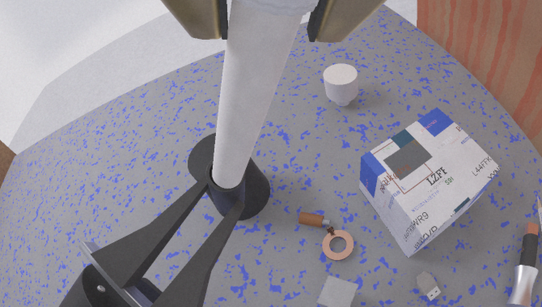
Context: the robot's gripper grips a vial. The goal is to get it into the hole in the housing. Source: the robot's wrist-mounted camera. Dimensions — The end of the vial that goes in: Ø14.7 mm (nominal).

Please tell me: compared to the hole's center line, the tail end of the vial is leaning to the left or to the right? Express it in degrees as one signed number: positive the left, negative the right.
-7.5

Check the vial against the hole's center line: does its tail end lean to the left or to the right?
right

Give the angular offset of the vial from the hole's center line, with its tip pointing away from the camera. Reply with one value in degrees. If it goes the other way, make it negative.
1.7

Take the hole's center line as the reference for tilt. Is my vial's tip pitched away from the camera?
Yes.

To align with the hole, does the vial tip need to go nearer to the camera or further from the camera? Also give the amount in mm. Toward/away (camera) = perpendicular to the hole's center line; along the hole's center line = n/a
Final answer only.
4.8 mm further

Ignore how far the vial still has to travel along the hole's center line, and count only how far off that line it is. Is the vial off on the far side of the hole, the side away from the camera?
No

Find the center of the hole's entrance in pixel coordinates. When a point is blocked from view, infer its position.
[225, 172]

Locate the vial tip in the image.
[227, 174]

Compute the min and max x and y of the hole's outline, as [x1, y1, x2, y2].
[209, 157, 241, 187]

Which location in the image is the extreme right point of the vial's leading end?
[240, 173]

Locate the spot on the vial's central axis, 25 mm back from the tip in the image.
[232, 152]

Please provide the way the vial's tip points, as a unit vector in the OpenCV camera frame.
[-0.13, 0.47, 0.87]

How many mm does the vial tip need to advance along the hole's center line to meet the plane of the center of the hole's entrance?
8.3 mm

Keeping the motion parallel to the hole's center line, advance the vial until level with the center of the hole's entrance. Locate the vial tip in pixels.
[227, 180]

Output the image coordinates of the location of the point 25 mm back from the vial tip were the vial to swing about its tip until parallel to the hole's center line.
[224, 151]

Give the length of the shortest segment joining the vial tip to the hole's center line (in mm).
4.9
